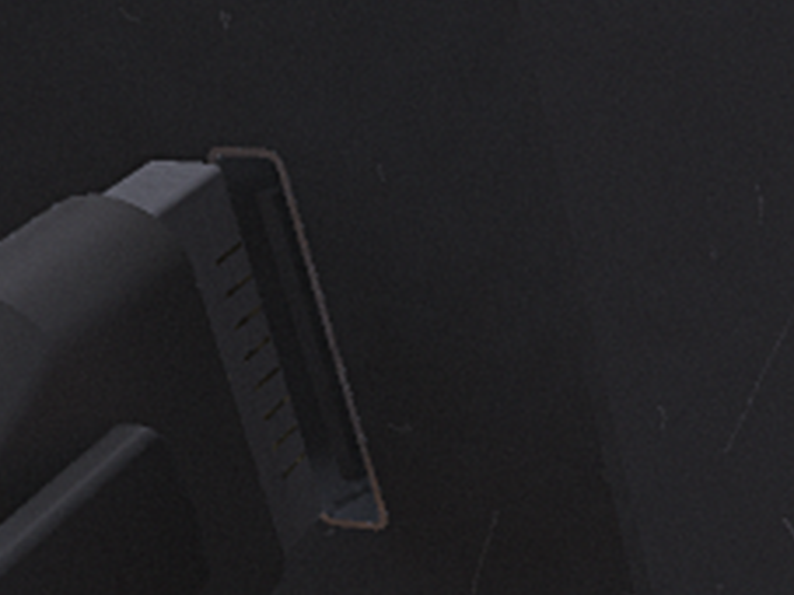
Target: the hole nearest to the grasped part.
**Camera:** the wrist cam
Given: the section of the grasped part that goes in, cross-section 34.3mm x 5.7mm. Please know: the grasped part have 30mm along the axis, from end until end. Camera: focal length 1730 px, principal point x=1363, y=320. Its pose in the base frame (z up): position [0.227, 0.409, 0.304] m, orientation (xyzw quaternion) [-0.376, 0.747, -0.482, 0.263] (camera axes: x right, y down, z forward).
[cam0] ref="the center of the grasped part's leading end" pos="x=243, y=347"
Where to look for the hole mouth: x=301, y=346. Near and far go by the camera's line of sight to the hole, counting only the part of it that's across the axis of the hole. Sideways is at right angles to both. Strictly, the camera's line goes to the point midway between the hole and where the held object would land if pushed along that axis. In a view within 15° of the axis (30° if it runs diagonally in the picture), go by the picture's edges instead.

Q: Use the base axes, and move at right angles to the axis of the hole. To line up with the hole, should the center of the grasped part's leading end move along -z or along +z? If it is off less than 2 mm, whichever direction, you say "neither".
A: -z

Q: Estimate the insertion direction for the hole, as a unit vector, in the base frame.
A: [0.66, -0.75, 0.00]

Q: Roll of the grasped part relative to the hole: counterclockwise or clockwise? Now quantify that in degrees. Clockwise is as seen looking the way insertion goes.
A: 6.1° clockwise

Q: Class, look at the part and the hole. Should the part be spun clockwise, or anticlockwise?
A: anticlockwise

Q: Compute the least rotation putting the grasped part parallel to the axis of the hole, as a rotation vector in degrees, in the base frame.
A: [5, 5, -11]

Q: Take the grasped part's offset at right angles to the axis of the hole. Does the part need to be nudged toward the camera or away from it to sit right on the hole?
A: Away from it

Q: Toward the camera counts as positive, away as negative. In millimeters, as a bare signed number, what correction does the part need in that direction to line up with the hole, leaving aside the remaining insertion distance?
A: -1.2

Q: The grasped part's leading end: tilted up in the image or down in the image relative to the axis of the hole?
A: up

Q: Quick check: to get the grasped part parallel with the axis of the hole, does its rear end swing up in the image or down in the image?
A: up

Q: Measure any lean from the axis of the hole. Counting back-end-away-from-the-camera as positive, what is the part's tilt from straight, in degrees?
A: -7.4 degrees

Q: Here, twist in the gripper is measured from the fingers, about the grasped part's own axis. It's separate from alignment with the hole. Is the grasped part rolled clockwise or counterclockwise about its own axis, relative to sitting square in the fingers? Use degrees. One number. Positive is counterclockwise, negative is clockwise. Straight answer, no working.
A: -1.0

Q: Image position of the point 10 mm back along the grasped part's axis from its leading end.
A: x=168, y=413

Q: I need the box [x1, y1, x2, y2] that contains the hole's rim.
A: [212, 154, 382, 523]

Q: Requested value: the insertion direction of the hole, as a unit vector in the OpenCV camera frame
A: [0.22, -0.39, 0.89]

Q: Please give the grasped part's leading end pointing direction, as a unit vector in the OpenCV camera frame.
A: [0.02, -0.50, 0.86]

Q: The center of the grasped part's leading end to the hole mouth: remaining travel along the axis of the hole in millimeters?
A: 5.6 mm

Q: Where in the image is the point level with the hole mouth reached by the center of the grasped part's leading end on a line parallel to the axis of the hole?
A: x=295, y=320
